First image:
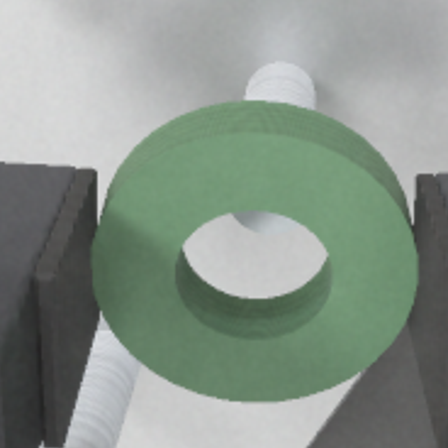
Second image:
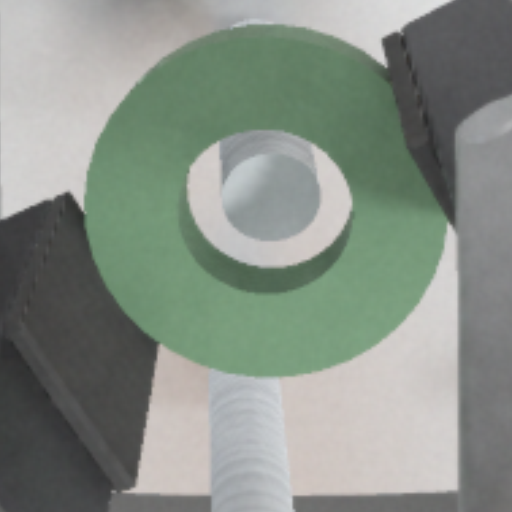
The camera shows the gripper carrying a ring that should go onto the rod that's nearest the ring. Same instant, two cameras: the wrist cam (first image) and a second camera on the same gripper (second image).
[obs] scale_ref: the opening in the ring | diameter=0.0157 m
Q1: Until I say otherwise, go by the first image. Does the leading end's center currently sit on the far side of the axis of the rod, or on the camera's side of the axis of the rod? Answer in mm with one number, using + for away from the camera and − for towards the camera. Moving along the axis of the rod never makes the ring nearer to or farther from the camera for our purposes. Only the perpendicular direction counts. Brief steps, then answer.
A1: The first image: leading end at (255, 237), rod at (270, 192)
The second image: leading end at (270, 190), rod at (271, 198)
Let g be the gap along the axis, d the offset away from the first image's camera, and s the offset to the right in the first image
s ≈ -1.0 mm
In the first image it looks 4.9 mm out along the axis: 0.32 g + 0.95 d + 0.01 s = 4.9
In the second image it looks -0.7 mm out along the axis: 0.43 g - 0.86 d + 0.27 s = -0.7
Solving: g = 5.6 mm, d = 3.3 mm
Final answer: 3.3
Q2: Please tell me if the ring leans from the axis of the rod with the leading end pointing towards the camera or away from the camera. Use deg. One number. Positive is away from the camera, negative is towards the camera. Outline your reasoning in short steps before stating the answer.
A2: If it were straight, the ring would be seen about 21° from end-on
It's seen about 31° from end-on
Its tail end leans 31 - 21 = 10° away from the camera, so its leading end points towards the camera
Final answer: -10
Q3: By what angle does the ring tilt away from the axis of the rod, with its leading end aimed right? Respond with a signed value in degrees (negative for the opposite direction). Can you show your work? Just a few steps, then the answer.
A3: Leading end at (255, 237)
10 mm back along its center line: (253, 290)
If it were straight, that would be at (251, 272)
The difference has a component of 3.7 px right
At about 10.31 px/mm, that's 3.7 / 10.31 = 0.4 mm
Its tail end leans asin(0.4 / 10) = 2° that way, so its leading end points left
Final answer: -2
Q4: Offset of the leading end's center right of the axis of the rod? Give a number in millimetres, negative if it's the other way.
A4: -1.0
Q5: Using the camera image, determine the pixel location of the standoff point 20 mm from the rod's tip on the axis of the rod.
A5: (263, 259)
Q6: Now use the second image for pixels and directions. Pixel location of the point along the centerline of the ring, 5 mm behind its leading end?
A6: (266, 205)
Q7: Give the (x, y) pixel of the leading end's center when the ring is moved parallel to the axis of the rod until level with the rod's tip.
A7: (267, 167)
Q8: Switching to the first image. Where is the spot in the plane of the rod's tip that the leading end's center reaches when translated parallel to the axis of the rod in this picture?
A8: (258, 220)
